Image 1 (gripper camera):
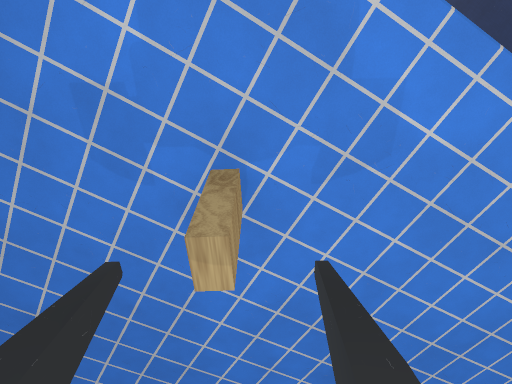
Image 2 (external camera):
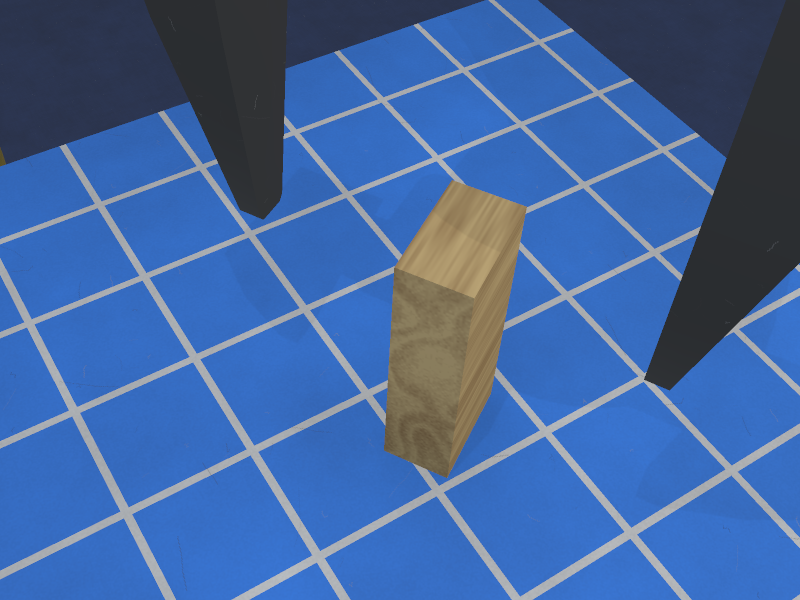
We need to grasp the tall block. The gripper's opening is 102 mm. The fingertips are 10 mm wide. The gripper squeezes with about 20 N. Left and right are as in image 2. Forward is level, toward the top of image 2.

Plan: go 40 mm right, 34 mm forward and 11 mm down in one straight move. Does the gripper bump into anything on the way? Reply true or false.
false
